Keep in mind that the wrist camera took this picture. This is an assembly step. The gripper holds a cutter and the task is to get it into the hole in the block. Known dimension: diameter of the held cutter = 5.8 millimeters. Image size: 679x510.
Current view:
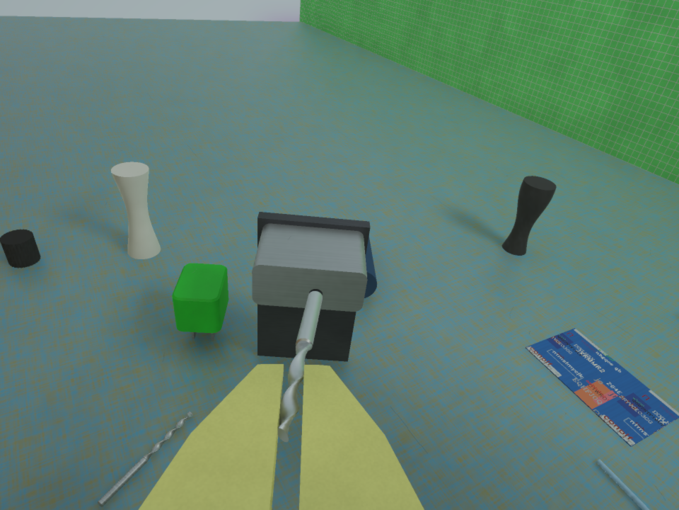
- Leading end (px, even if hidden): (315, 296)
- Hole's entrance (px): (315, 294)
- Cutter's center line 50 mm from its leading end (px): (293, 387)
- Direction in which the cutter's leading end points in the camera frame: [0.08, -0.48, 0.87]
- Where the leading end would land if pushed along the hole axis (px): (318, 253)
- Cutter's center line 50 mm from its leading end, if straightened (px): (309, 400)
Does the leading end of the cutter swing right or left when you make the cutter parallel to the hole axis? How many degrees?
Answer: Left, 6°
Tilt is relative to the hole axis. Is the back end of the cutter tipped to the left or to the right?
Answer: left
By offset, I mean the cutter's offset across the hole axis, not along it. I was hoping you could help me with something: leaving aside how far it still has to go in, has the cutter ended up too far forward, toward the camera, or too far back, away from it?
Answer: forward
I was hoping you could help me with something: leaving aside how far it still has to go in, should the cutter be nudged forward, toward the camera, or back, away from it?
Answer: back
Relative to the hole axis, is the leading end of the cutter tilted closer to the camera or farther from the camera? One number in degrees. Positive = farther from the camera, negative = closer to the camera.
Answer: 6
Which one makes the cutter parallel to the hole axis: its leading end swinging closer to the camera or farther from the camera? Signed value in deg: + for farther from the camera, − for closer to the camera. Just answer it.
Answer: -6
